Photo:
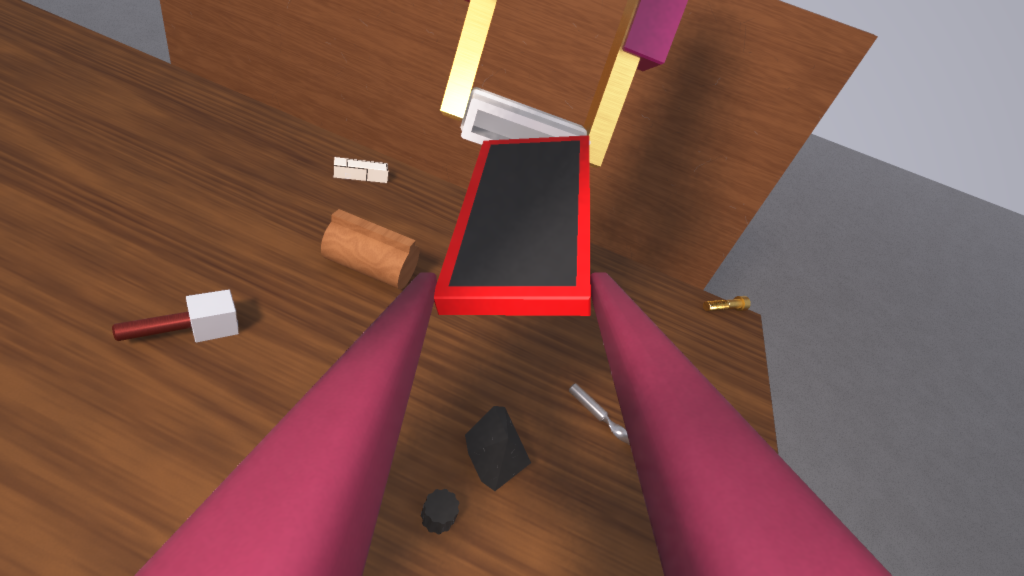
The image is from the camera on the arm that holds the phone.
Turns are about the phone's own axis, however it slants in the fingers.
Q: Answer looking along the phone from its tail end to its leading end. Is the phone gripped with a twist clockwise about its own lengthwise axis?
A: no
